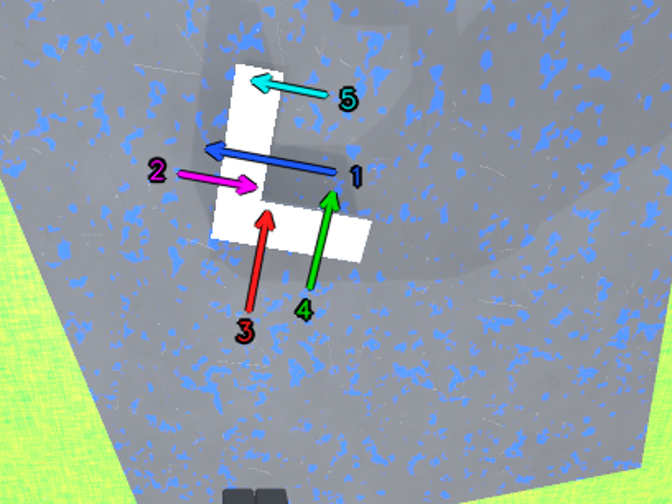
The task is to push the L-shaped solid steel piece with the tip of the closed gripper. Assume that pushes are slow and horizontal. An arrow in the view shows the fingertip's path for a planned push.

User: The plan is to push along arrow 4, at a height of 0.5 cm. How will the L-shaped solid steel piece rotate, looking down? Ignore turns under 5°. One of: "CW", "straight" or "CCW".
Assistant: CCW
